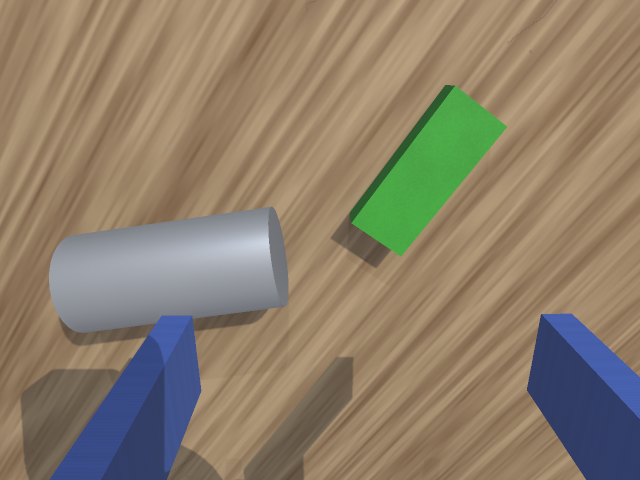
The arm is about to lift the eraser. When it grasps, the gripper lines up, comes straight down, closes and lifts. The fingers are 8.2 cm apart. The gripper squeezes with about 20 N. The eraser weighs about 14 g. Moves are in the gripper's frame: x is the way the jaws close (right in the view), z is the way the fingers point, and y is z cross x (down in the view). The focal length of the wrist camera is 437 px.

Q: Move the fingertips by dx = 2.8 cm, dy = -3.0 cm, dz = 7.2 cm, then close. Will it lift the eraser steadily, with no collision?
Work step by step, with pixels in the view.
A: Open fingertips: [314, 171] and [533, 170]
Their height above the table: 0.3 cm
Way in: clear.
The fingers overlap it by 1.0 cm from their tips.
Width at the pads: 4.1 cm
Once gripped, the pads press on it head-on.
Weight: about 14 g
Center of mass: [422, 173], 0.0 cm horizontally from the middle of where it's gripped
The pads can hold that.
Answer: Yes

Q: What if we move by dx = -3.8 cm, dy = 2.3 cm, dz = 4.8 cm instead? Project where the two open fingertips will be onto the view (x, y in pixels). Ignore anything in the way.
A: [136, 329] and [358, 328]

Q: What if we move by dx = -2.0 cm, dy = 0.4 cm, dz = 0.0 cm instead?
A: [120, 365] and [448, 364]

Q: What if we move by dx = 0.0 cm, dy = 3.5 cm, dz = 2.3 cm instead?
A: [228, 402] and [482, 401]
